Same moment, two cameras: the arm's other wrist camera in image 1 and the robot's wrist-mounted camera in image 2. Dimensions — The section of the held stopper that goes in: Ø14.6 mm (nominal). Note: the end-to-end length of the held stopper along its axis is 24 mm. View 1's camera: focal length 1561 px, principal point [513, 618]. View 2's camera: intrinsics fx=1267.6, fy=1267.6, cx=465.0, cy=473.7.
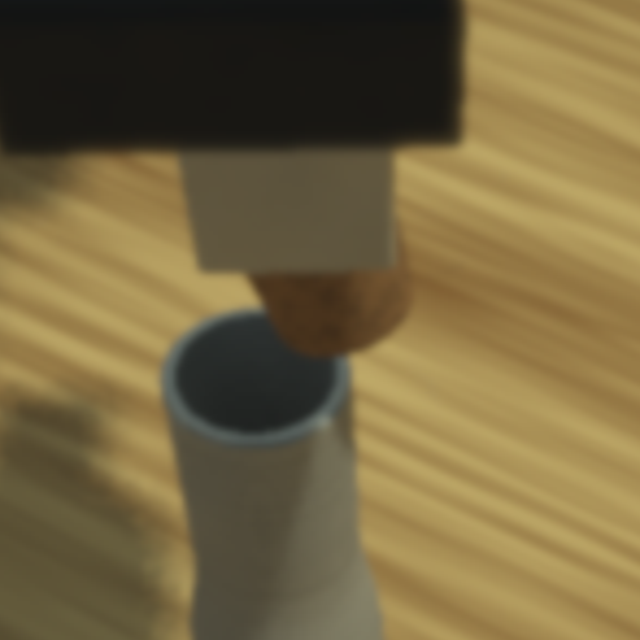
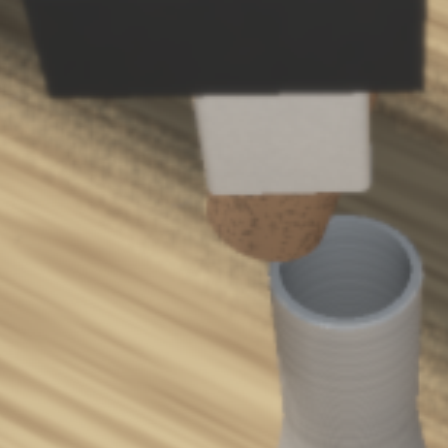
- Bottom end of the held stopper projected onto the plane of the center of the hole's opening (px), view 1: [347, 369]
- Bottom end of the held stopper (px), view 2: [266, 217]
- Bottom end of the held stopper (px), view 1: [344, 303]
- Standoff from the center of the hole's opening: 8.5 mm
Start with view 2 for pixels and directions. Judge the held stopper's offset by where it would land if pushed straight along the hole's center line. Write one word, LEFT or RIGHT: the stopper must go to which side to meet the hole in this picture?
RIGHT
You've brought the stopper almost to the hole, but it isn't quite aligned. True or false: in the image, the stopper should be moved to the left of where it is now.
False
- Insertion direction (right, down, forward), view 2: [-0.05, 0.55, 0.83]
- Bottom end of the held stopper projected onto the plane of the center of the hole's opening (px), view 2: [272, 270]
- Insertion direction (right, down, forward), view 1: [-0.05, 0.55, 0.83]
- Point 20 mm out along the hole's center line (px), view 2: [340, 132]
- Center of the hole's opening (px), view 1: [256, 372]
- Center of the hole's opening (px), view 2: [345, 268]
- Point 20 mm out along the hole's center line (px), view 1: [236, 205]
